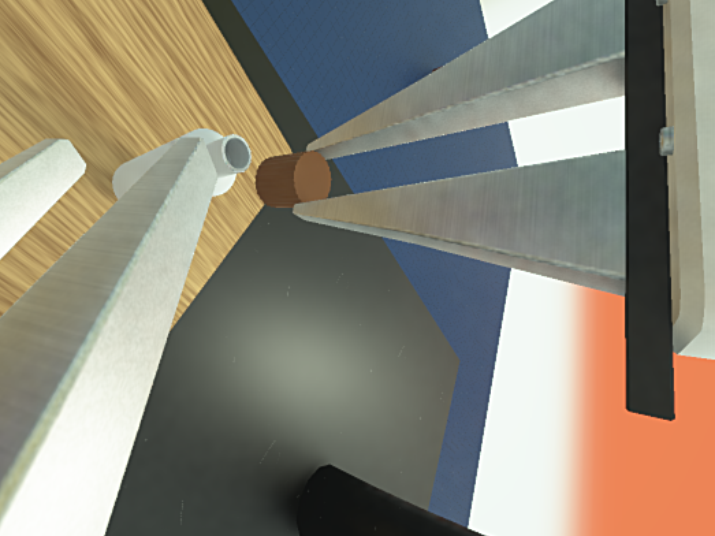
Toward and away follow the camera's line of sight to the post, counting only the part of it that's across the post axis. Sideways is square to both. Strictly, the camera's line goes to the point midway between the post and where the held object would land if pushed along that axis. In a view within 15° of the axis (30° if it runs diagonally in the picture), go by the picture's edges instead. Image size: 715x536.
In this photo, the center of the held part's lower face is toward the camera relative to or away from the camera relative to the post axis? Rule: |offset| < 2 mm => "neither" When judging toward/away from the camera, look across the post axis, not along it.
away
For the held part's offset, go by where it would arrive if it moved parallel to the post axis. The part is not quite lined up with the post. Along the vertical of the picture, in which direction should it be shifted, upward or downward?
Upward
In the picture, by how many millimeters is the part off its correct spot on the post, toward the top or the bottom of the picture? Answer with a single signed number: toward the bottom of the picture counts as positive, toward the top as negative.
+17 mm
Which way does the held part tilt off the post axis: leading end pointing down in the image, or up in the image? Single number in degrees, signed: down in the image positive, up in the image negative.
-5
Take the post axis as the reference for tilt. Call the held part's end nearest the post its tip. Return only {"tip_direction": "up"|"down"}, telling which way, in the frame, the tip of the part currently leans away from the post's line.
{"tip_direction": "up"}
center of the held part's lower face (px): [274, 182]
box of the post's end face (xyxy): [222, 134, 251, 172]
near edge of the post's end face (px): [223, 156]
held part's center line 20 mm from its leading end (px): [305, 180]
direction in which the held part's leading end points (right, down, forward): [-0.68, -0.10, 0.73]
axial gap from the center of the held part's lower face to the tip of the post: 8 mm
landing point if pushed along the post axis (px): [262, 184]
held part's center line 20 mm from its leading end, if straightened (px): [307, 175]
